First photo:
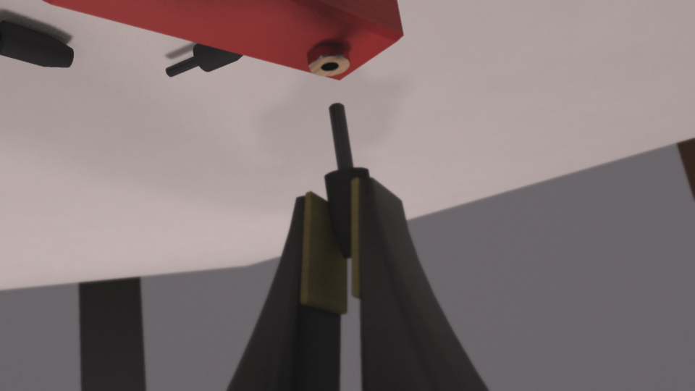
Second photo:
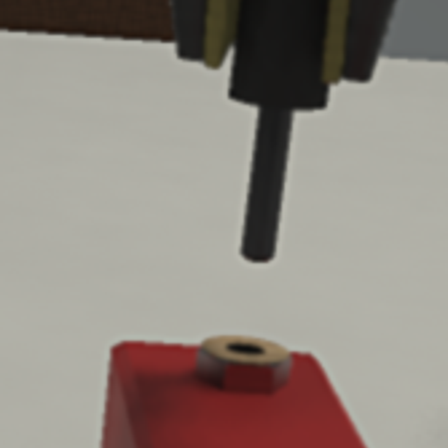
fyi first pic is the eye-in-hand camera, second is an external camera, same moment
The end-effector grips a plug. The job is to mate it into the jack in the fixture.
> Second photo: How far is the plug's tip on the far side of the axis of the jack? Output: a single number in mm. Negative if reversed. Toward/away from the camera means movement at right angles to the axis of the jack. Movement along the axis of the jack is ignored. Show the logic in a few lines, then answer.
The second photo: tip at x=256, y=259, jack at x=245, y=349
The first photo: tip at x=336, y=105, jack at x=329, y=66
Let g be the gap along the axis, d the offset away from the second photo's camera, and s the offset to the right in the second photo
s ≈ 0.0 mm
In the second photo it looks 10.2 mm out along the axis: 0.96 g + 0.29 d = 10.2
In the first photo it looks 0.1 mm across the axis (right is positive): 0.6 d - 0.8 s = 0.1
Solving: g = 10.6 mm, d = 0.2 mm
Answer: 0.2
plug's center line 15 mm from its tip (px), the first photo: x=344, y=162
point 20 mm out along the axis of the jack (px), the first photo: x=341, y=140
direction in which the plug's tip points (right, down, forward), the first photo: [-0.15, -0.97, 0.20]
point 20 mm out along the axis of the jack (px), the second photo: x=267, y=178
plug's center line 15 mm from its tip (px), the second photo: x=273, y=127
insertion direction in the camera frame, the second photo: [-0.08, 0.92, 0.38]
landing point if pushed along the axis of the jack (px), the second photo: x=245, y=348
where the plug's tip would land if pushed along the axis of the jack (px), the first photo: x=330, y=66
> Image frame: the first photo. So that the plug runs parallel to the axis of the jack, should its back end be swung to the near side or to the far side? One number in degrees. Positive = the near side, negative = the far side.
0
